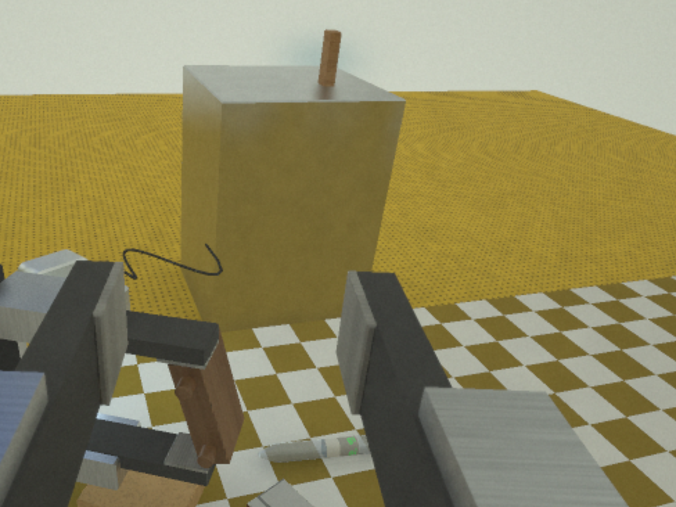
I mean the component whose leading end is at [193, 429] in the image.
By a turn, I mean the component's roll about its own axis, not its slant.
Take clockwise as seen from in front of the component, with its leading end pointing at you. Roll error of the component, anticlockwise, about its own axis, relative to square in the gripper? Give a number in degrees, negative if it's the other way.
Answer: 14
